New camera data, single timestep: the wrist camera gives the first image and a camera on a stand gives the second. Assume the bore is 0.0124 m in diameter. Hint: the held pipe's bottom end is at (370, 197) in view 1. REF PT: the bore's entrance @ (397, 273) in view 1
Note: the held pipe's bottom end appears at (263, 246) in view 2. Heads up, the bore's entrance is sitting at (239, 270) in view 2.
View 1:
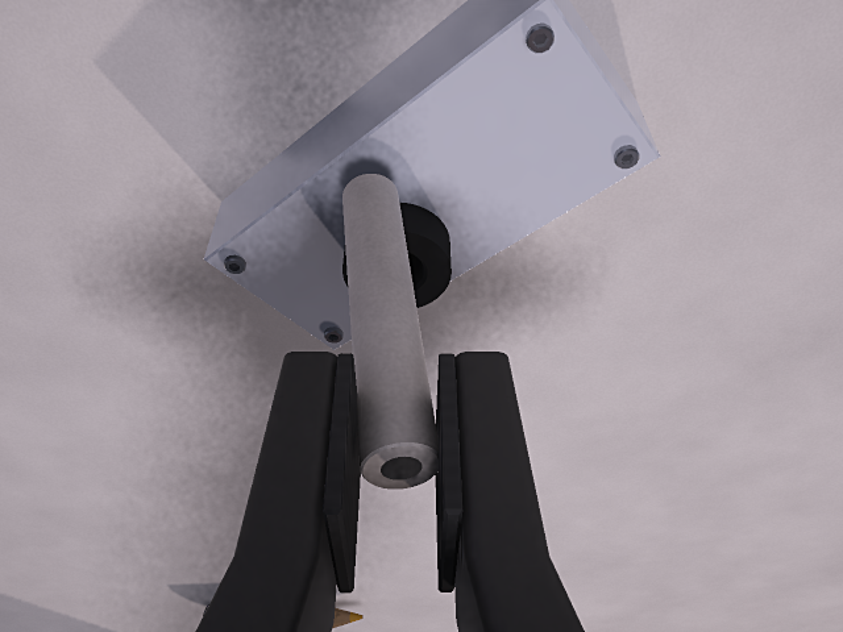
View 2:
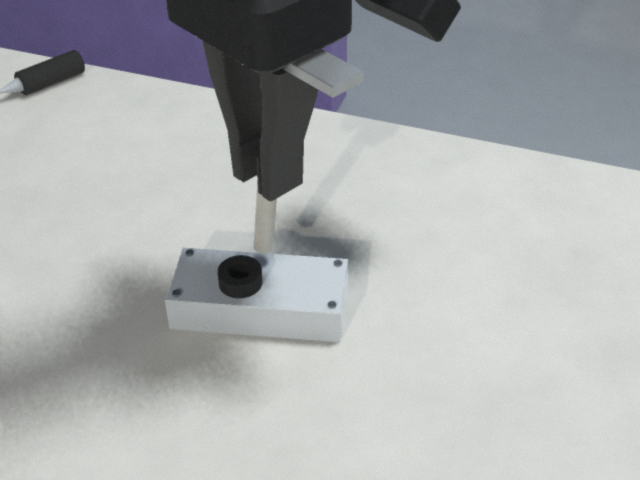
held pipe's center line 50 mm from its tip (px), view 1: (392, 386)
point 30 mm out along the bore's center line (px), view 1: (394, 376)
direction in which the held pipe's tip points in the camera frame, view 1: [-0.12, -0.70, 0.70]
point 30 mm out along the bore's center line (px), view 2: (235, 229)
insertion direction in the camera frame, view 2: [0.00, 0.75, 0.66]
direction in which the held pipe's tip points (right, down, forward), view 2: [-0.10, 0.70, 0.70]
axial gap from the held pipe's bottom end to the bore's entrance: 0.8 mm
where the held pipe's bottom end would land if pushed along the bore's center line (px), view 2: (263, 247)
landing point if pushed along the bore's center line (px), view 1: (370, 195)
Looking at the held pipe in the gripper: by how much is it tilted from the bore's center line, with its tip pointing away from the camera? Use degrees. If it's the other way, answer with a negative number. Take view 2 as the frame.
4
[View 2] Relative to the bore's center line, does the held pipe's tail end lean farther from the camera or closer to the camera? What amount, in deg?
closer, 4°
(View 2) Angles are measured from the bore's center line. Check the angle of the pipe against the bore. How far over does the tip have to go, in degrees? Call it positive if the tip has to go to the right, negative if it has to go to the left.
+5°
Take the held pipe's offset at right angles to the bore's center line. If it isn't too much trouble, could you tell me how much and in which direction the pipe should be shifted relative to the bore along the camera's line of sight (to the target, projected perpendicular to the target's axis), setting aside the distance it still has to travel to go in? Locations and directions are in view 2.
17.3 mm toward the camera
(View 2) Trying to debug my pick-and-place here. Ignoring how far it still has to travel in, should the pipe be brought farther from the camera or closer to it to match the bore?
Closer
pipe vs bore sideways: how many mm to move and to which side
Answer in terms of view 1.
6.5 mm, right
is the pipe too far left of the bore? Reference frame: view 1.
yes
